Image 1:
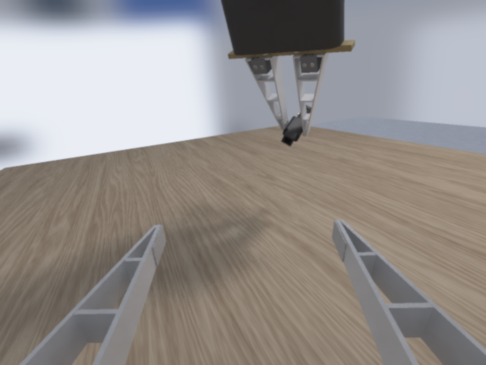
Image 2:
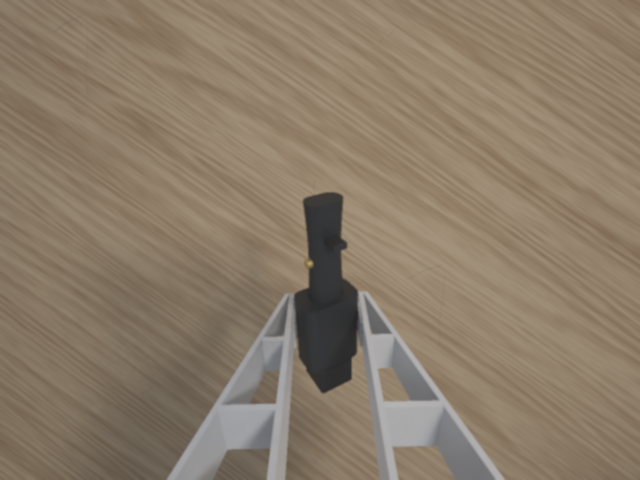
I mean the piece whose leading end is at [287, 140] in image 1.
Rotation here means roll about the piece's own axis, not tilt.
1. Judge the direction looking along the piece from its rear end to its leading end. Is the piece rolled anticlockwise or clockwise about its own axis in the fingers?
anticlockwise
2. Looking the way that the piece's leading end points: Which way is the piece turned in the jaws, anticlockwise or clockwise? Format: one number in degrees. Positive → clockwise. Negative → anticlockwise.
-29
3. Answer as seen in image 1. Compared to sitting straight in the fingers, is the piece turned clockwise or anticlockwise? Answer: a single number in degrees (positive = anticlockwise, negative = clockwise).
-29
